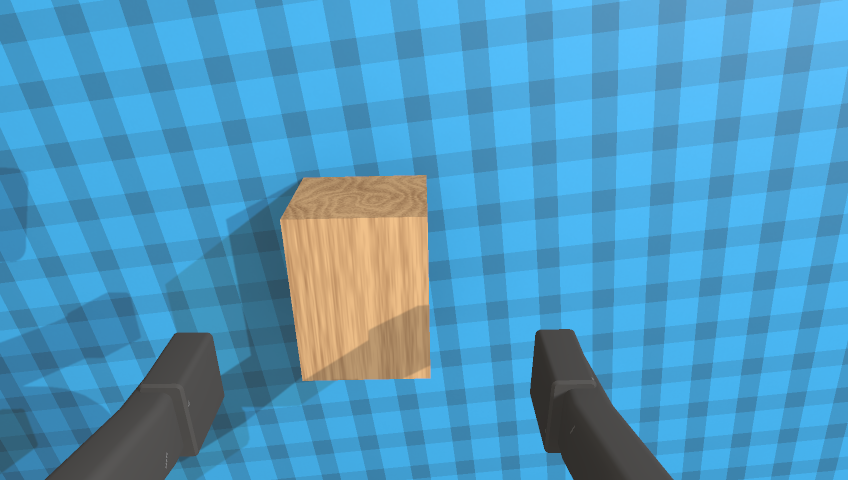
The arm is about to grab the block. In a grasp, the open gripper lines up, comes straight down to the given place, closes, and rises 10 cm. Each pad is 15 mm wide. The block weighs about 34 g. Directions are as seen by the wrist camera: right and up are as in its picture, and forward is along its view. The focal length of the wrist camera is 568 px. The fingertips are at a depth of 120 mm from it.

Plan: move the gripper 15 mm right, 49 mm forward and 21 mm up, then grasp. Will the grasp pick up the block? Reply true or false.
false
